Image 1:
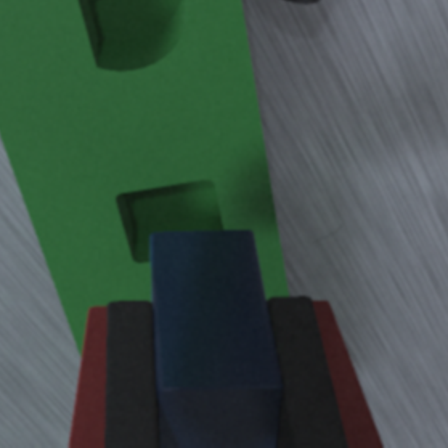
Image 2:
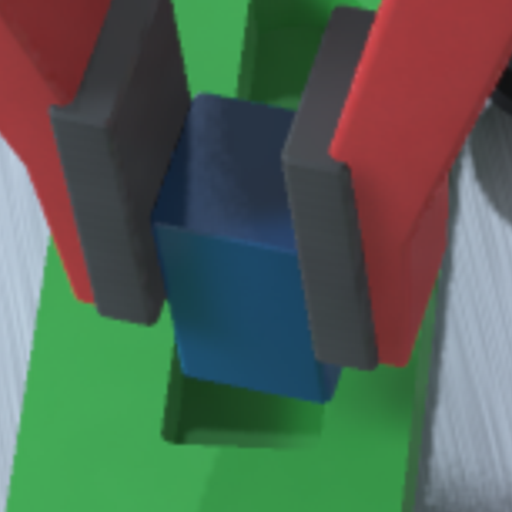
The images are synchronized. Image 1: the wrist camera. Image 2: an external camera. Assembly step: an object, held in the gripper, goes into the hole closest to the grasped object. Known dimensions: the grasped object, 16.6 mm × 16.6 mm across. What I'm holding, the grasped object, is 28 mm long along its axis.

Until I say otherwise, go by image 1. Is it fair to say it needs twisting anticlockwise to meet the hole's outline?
Yes
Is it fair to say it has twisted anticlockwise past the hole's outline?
No
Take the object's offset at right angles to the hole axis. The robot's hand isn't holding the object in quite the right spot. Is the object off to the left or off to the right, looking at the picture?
It's off to the right.
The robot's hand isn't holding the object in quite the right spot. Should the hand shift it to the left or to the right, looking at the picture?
It should shift it to the left.
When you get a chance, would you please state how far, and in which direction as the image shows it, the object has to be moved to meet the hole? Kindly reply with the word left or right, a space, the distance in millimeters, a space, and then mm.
left 4 mm
